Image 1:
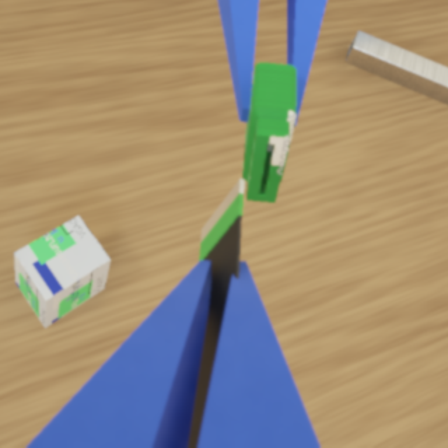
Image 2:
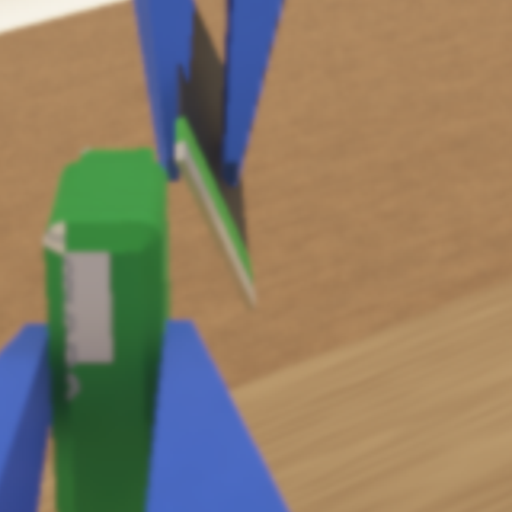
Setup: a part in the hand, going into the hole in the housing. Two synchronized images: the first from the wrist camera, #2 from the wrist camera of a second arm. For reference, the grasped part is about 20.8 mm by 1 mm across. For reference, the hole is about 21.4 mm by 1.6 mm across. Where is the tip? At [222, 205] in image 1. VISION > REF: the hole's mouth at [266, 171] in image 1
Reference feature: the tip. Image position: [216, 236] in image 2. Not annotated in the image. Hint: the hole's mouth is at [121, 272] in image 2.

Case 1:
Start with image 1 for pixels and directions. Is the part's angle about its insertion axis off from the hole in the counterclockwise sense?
No.
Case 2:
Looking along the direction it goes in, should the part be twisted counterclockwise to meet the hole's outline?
Yes.
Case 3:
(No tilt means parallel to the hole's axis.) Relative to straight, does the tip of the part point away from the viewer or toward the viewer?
away
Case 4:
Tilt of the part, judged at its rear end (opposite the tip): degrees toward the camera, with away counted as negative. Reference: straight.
6°
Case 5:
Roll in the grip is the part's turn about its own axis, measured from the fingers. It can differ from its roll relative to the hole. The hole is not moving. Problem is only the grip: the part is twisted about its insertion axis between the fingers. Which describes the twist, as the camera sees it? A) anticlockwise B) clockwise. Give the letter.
B
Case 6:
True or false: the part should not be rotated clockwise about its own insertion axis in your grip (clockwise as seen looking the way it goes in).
True
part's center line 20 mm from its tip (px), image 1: [217, 281]
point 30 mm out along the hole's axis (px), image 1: [261, 287]
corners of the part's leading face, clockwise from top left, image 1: [240, 178], [244, 179], [205, 230], [201, 229]
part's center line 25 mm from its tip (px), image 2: [211, 134]
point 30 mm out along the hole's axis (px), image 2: [135, 165]
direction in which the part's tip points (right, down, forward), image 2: [0.03, 0.31, -0.95]
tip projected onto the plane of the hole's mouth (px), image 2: [216, 277]
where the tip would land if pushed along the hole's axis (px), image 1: [225, 169]
